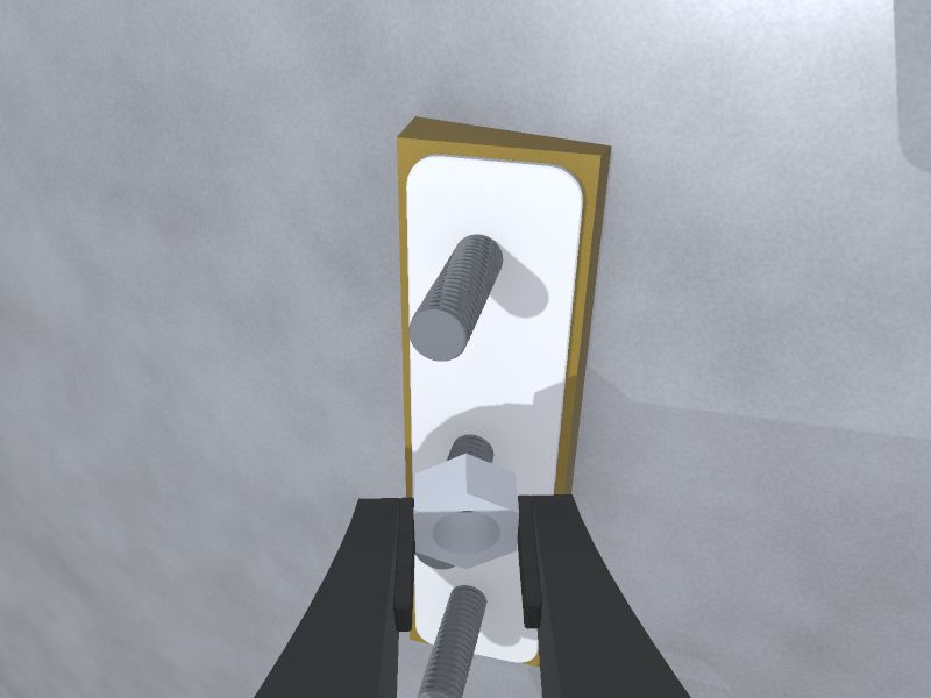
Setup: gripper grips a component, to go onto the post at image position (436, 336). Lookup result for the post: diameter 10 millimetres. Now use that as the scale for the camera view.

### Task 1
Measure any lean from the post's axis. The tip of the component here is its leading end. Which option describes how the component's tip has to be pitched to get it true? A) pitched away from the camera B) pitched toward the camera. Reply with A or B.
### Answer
A
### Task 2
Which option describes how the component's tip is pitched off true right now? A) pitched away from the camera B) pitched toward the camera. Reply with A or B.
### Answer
B
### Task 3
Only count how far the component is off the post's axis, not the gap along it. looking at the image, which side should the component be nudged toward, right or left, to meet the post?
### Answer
left
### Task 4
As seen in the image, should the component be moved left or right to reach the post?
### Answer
Left
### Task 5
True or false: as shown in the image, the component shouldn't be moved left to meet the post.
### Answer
False
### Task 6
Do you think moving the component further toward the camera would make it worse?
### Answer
No
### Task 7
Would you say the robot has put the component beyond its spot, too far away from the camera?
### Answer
Yes
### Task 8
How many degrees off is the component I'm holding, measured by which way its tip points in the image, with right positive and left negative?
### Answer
-16°
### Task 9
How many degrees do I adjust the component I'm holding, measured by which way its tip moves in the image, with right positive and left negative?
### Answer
16°
